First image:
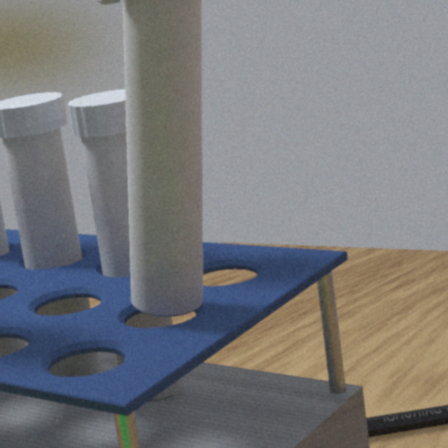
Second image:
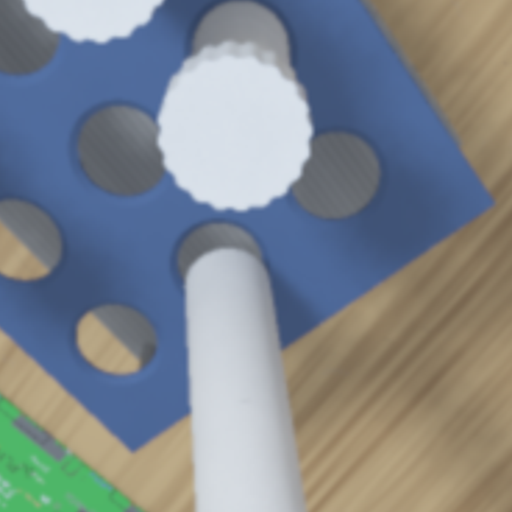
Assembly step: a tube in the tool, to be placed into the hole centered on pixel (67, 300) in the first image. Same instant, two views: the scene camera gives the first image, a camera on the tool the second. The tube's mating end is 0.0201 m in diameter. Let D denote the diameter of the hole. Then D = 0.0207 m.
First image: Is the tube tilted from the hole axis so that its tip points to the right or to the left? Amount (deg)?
Left, 7 degrees
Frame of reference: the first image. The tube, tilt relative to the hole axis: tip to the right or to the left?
Left
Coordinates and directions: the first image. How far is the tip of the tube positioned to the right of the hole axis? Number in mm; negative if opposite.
+29
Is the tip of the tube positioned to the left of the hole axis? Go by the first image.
No
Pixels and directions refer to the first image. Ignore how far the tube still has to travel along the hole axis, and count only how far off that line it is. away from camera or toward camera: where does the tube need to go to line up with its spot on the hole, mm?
away from camera, 24 mm
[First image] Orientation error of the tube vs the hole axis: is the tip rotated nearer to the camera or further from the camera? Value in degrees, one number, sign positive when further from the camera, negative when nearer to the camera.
+7
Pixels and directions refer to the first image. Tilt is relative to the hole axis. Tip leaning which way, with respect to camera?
Away from the camera.
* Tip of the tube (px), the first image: (166, 302)
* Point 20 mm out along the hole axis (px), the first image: (56, 238)
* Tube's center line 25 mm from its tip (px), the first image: (165, 220)
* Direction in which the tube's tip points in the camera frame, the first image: [0.06, 0.94, 0.35]
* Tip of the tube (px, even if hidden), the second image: (227, 283)
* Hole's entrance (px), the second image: (122, 155)
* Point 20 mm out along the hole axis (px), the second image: (110, 186)
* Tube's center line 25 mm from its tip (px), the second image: (233, 346)
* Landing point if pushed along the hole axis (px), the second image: (227, 277)
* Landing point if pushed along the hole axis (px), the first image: (168, 313)
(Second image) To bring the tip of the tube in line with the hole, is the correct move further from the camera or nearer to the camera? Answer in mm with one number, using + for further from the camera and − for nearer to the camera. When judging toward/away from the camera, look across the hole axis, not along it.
-24
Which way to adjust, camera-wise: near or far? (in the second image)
Near.
